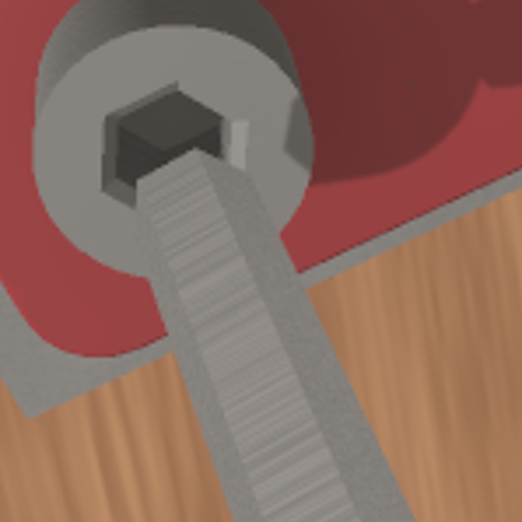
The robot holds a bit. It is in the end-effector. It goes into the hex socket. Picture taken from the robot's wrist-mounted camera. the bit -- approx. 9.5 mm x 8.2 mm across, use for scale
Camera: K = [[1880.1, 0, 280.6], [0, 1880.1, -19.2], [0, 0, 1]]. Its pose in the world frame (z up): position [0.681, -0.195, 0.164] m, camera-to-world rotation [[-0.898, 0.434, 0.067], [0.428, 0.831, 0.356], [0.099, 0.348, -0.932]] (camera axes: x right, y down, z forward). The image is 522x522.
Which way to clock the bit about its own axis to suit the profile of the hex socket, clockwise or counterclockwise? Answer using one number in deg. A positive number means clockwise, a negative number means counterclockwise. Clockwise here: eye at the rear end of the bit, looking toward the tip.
1
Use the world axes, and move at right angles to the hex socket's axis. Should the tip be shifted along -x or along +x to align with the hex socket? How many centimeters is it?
0.1 cm +x
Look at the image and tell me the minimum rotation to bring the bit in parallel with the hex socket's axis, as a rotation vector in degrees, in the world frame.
[8, 6, 0]
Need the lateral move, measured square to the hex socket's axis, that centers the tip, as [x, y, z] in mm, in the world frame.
[0.9, 0.0, 0.0]
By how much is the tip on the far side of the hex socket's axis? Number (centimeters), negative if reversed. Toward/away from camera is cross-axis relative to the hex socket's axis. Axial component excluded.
0.0
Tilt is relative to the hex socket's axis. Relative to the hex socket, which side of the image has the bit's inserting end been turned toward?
Left
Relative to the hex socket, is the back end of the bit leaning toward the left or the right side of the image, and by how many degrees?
Toward the right side, 9 degrees
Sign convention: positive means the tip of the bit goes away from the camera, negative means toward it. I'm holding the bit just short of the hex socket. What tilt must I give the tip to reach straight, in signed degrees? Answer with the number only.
5
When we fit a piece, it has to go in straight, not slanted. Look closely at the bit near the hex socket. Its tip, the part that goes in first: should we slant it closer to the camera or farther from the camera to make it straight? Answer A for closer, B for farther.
B
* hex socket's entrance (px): [174, 155]
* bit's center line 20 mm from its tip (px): [257, 364]
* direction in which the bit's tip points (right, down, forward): [-0.26, -0.41, 0.87]
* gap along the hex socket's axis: 0.9 cm
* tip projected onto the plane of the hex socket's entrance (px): [184, 150]
